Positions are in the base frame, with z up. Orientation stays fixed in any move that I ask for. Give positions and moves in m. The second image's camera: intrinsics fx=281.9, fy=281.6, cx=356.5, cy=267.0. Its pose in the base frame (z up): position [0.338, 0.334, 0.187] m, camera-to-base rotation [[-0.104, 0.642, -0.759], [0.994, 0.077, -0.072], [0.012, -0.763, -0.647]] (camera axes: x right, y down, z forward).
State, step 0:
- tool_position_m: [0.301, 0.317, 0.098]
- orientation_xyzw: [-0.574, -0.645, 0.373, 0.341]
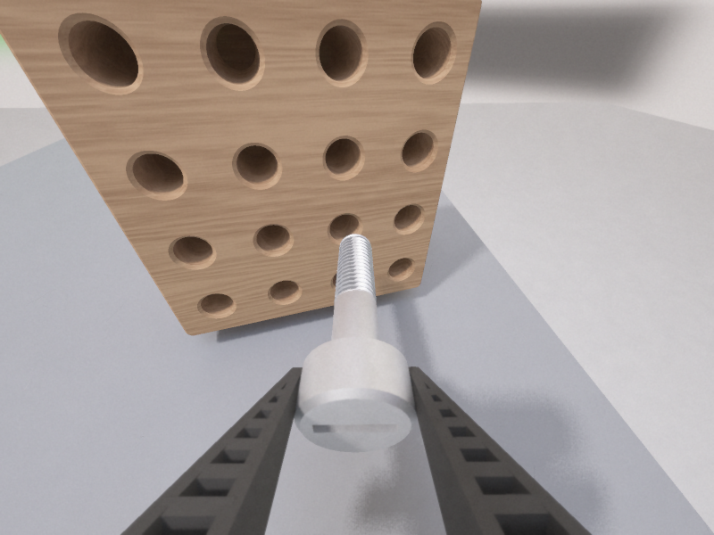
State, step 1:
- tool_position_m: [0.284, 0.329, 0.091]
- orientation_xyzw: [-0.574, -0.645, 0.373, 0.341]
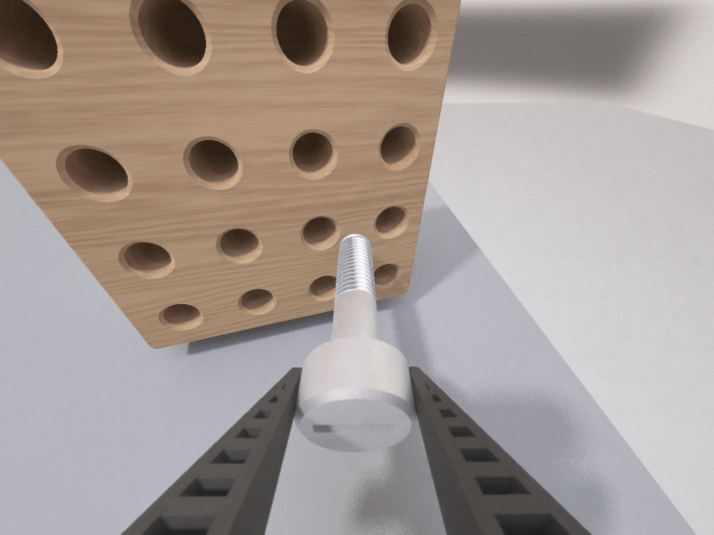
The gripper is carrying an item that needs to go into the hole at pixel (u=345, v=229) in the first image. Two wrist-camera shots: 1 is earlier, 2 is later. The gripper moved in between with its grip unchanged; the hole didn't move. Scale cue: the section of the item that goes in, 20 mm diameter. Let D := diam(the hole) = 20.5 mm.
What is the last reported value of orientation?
[-0.574, -0.645, 0.373, 0.341]

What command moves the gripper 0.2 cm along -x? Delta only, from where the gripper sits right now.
[-0.002, 0.000, 0.000]

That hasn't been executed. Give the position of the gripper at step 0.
[0.301, 0.317, 0.098]
